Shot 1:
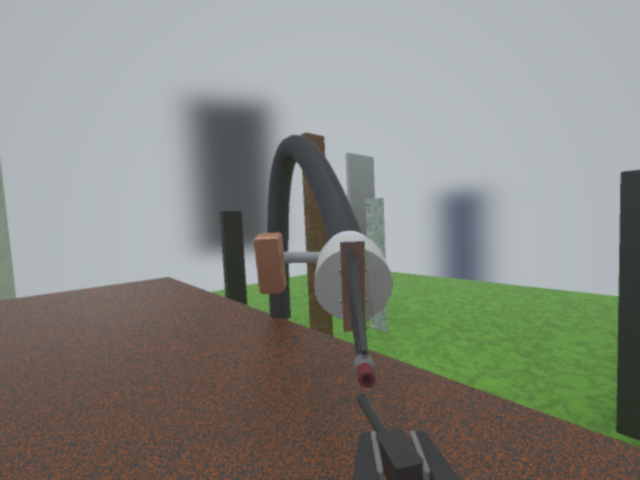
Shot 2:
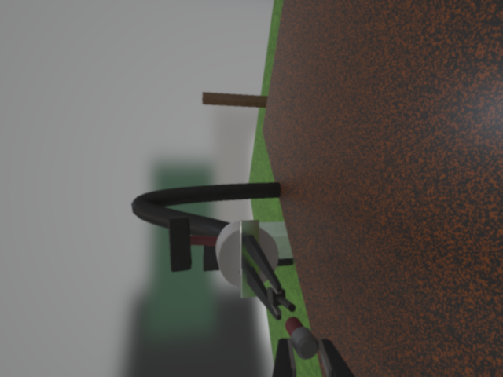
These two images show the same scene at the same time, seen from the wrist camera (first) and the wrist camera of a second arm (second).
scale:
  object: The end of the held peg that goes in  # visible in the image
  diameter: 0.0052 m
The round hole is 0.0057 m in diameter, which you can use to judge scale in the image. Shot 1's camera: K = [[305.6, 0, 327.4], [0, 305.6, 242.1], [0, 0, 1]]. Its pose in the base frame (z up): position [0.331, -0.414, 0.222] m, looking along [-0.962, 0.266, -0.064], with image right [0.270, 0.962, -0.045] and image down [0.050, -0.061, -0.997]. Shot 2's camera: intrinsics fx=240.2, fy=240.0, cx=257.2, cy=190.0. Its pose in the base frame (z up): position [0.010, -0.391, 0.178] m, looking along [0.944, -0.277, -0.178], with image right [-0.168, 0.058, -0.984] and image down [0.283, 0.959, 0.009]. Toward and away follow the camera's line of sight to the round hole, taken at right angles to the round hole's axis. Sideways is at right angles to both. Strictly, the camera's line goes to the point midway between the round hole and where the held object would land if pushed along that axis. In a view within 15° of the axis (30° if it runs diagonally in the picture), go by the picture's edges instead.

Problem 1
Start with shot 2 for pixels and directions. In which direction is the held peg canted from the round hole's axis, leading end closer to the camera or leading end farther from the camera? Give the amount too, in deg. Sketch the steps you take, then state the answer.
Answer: Leading end at (292, 307)
50 mm back along its center line: (274, 294)
If it were straight, that would be at (271, 279)
The difference has a component of 12.8 px farther from the camera
At about 1.07 px/mm, that's 12.8 / 1.07 = 12.0 mm
Its rear end leans asin(12.0 / 50) = 14° that way, so its leading end points closer to the camera
=> Closer, 14 deg
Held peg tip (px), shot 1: (361, 398)
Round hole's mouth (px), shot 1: (366, 379)
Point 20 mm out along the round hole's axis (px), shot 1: (370, 398)
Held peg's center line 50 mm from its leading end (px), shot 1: (405, 471)
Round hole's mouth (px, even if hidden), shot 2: (292, 324)
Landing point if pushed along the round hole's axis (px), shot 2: (298, 316)
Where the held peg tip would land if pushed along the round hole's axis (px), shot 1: (360, 387)

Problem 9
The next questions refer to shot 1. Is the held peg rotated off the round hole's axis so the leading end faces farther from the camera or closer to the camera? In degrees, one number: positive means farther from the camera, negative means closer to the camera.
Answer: -5

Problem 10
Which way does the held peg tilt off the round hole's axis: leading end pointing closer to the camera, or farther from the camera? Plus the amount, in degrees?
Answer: Closer, 5 deg

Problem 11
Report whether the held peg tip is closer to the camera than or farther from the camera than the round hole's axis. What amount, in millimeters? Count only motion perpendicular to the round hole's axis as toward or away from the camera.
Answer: Farther, 3.9 mm

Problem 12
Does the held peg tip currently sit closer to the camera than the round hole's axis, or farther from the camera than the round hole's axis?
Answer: Farther
